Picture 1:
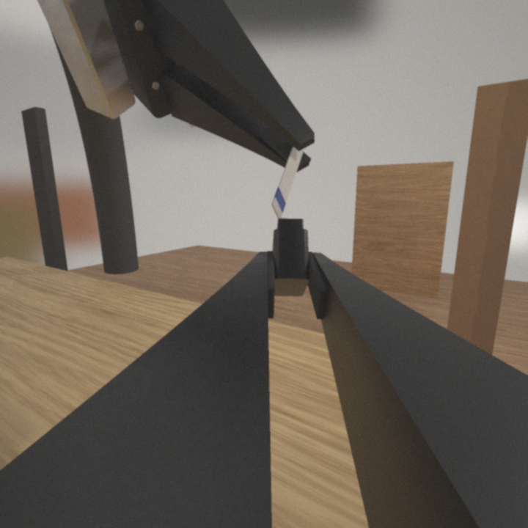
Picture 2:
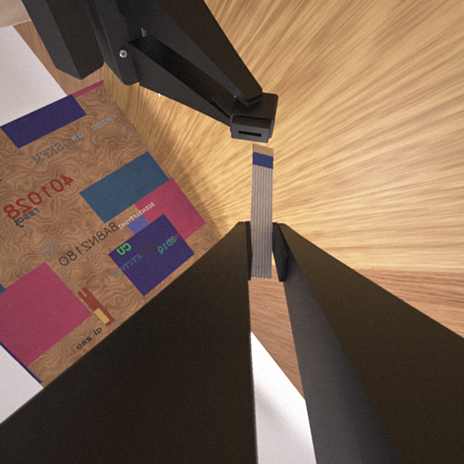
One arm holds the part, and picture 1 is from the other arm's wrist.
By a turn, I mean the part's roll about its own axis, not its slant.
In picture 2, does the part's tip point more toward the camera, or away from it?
Away

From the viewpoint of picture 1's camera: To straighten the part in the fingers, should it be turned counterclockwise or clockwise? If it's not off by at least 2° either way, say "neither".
Clockwise

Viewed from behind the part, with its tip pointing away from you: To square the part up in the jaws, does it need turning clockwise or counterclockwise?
Counterclockwise

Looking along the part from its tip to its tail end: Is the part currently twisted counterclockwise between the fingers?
Yes
